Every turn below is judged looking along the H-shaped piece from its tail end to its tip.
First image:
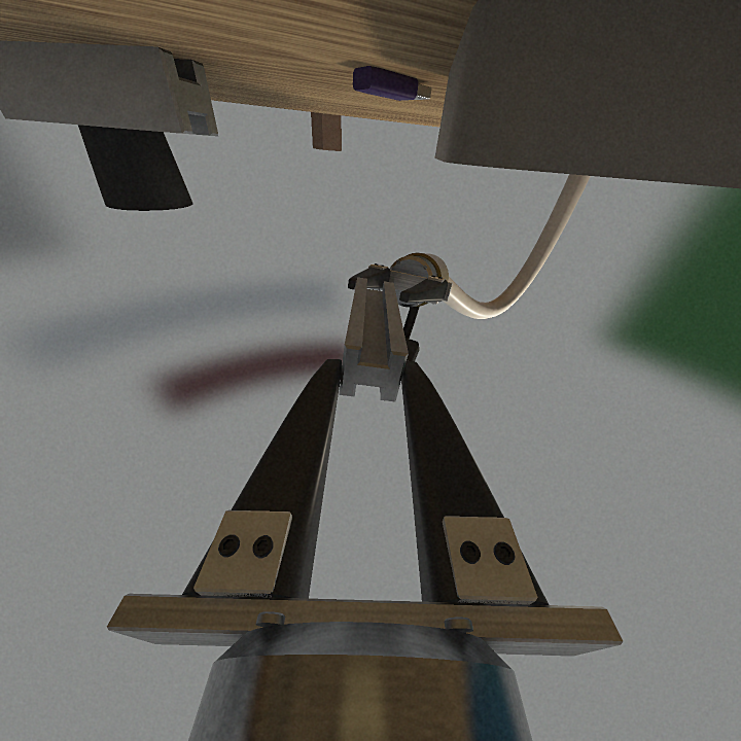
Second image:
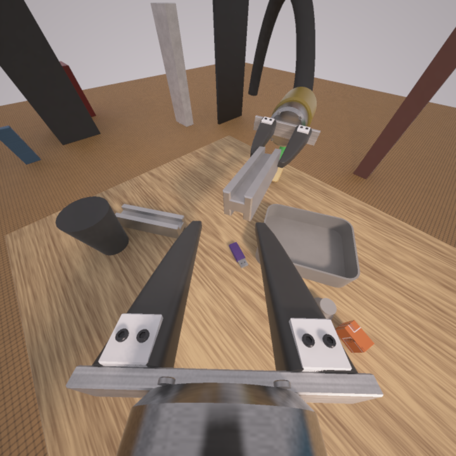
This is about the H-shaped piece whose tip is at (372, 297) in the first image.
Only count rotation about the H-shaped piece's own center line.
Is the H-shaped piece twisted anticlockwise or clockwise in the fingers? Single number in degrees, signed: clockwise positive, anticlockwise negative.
7

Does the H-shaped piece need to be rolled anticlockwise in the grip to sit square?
Yes
